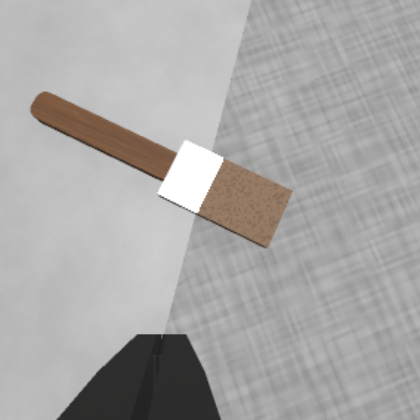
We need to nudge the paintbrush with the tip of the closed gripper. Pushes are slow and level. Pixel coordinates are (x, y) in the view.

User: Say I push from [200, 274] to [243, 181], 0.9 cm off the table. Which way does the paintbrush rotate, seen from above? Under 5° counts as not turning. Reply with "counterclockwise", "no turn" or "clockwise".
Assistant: counterclockwise

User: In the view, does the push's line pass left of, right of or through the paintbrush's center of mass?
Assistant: Right of it

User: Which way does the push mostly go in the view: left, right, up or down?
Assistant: up
